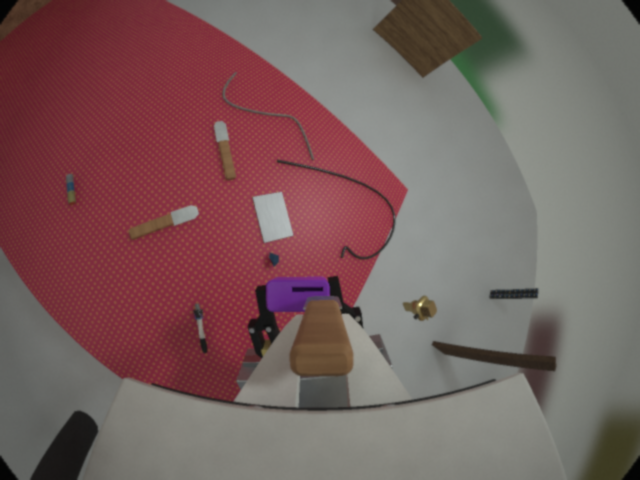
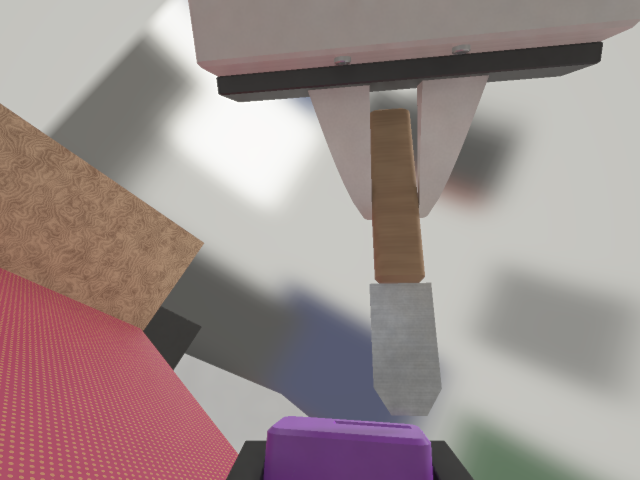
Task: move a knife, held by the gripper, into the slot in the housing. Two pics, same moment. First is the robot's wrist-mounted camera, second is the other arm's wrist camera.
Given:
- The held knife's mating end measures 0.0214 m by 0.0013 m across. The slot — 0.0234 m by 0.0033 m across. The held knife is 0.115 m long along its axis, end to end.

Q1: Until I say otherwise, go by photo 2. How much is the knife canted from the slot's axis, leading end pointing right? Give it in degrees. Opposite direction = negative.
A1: 2
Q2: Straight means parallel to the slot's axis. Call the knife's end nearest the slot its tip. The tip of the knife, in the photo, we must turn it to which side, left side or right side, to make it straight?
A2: left
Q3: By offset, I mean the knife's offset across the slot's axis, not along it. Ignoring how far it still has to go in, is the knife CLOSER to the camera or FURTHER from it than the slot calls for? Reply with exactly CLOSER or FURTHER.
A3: CLOSER
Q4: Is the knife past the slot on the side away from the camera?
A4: No
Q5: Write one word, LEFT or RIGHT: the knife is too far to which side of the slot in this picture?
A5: RIGHT
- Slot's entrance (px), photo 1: (307, 289)
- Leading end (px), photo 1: (323, 296)
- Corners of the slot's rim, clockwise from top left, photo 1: (291, 287), (322, 287), (323, 291), (291, 291)
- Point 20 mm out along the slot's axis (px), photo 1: (306, 293)
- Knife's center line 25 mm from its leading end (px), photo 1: (322, 302)
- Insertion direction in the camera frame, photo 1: [-0.02, 0.08, 1.00]
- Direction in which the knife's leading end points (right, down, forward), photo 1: [0.02, 0.07, 1.00]
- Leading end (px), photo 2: (409, 415)
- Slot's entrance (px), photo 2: (371, 424)
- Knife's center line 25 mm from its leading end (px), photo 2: (403, 333)
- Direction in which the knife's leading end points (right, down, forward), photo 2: [-0.01, 0.95, -0.32]
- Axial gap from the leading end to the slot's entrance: 4.1 mm
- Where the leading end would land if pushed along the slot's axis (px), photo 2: (409, 430)
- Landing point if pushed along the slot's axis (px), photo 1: (322, 295)
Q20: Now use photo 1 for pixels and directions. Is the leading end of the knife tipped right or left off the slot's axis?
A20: Right
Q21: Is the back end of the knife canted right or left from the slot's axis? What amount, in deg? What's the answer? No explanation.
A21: Left, 2°
